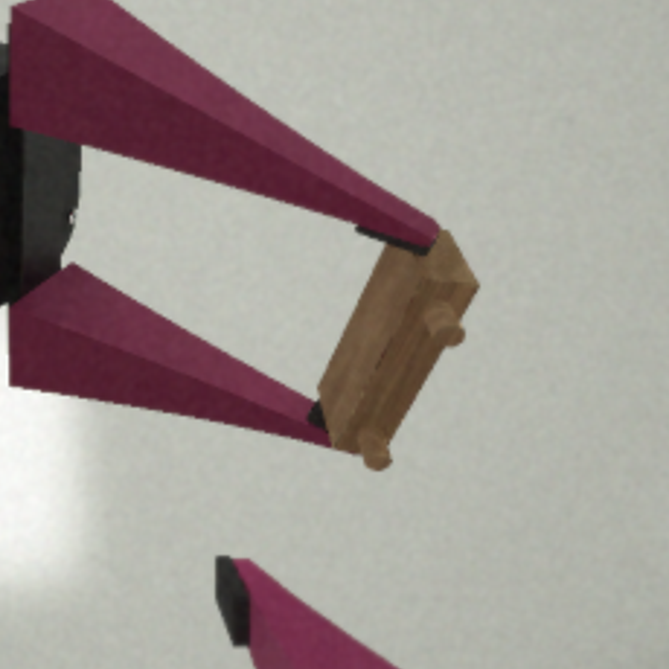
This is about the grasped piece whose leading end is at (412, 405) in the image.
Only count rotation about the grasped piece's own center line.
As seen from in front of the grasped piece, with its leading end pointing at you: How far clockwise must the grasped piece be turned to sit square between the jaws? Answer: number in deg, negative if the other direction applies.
-8

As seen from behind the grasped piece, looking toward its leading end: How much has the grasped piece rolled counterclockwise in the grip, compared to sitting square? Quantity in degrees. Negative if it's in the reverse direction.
8

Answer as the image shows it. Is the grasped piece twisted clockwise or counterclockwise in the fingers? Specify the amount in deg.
Clockwise, 8°

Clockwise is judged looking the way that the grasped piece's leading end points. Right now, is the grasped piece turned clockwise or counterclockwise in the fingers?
Counterclockwise
